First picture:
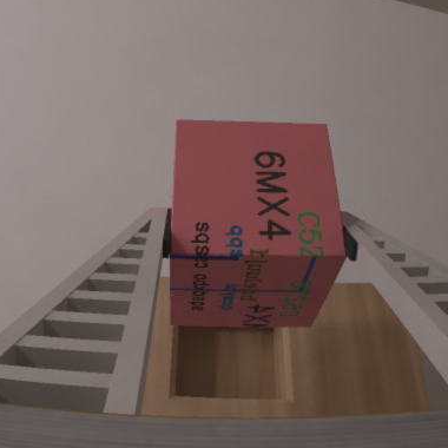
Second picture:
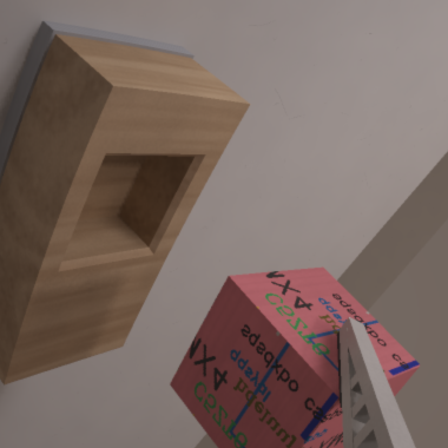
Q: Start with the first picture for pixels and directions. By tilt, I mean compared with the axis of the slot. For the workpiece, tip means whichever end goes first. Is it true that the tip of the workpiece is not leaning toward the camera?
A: Yes
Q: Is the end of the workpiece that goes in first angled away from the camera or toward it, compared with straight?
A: away
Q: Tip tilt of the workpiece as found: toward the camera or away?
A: As found, the tip is tilted 8° away from the camera.
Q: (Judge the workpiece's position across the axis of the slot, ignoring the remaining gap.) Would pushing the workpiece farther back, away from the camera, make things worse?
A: No
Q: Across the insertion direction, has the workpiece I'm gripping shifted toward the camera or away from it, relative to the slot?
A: It has shifted toward the camera.
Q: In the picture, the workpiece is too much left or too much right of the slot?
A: Too much left
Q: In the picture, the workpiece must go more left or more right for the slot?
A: More right
